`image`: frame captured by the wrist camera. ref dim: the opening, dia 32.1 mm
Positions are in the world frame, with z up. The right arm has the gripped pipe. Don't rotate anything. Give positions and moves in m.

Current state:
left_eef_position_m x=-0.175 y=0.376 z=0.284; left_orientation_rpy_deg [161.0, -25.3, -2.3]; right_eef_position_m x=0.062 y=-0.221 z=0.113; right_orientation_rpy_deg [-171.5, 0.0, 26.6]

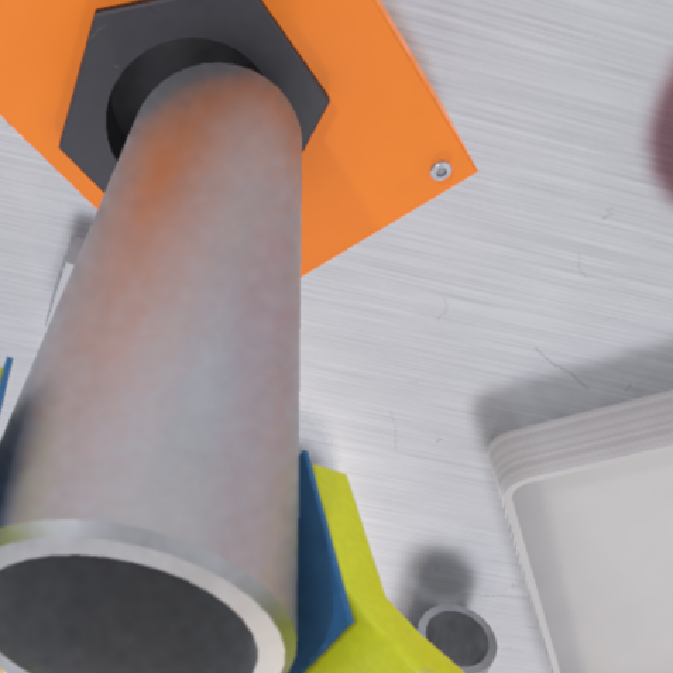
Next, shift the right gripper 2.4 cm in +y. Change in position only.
x=0.000 y=0.024 z=0.000
